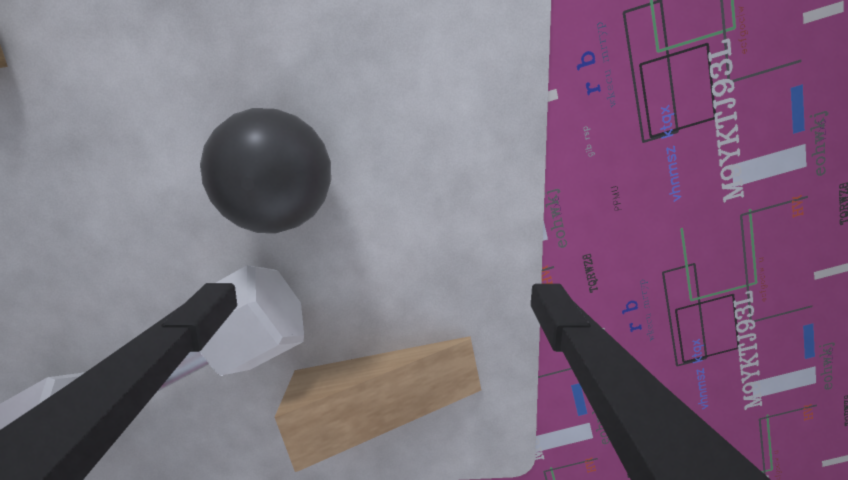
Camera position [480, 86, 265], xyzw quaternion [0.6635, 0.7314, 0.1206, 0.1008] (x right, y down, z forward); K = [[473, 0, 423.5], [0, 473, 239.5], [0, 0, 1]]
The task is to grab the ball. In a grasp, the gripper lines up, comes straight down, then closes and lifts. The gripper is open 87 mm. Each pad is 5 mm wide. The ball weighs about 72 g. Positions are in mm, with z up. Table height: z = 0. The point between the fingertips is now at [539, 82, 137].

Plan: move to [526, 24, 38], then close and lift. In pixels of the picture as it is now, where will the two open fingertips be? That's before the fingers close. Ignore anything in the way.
[189, 172] and [370, 173]

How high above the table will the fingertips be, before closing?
38 mm

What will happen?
It's held firmly, and lifts cleanly.

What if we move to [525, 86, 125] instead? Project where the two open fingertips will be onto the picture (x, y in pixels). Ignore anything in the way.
[265, 237] and [543, 237]

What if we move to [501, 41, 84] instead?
[176, 130] and [409, 132]

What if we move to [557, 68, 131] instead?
[203, 334] and [476, 334]
